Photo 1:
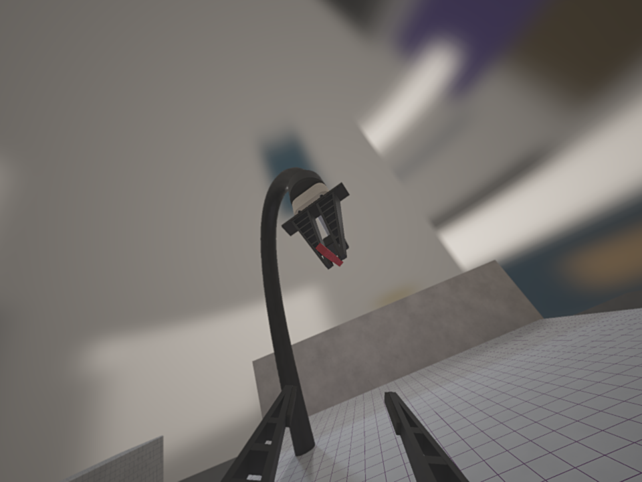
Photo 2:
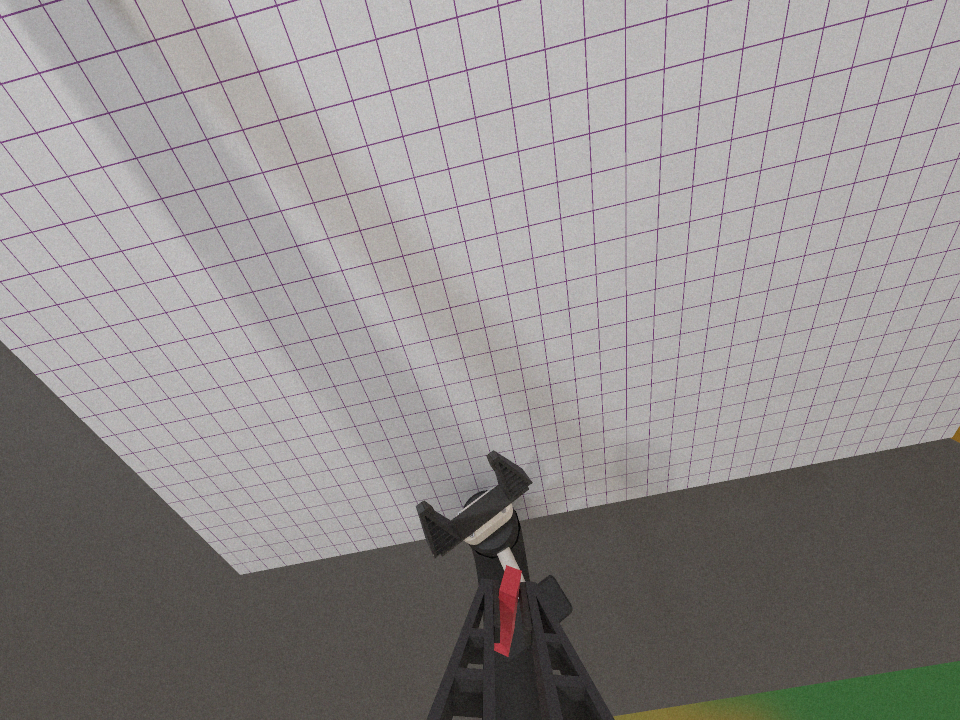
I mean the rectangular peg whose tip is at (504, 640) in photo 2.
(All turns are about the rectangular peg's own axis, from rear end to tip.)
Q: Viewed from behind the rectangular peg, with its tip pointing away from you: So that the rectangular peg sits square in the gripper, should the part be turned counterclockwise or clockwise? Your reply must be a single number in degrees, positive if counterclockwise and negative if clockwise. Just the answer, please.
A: 17
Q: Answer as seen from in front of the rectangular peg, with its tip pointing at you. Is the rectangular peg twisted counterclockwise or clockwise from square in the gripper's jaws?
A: Counterclockwise
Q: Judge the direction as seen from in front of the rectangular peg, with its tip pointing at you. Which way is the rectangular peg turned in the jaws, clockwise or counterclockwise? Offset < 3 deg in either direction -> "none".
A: Counterclockwise
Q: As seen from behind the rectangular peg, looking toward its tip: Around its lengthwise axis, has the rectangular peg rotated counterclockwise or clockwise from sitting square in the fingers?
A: Clockwise
